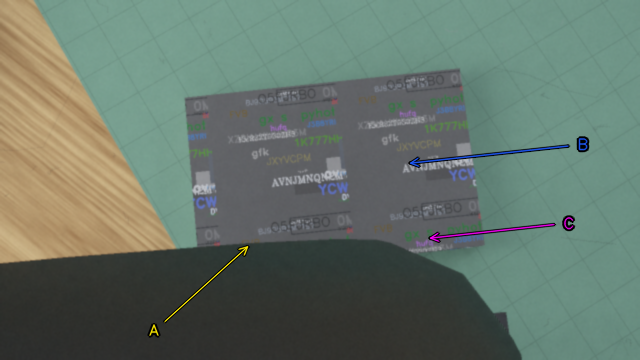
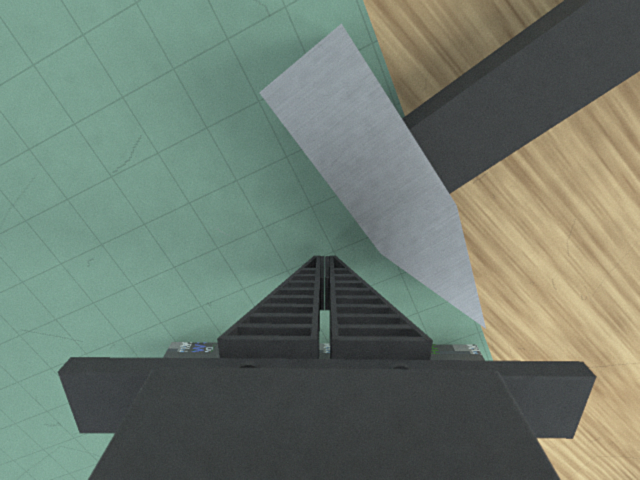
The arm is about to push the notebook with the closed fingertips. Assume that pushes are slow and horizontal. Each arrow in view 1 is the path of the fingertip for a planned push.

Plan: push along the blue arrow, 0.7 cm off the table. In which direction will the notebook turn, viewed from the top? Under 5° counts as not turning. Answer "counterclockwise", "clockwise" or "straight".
straight

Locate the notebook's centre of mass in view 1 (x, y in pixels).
(332, 172)
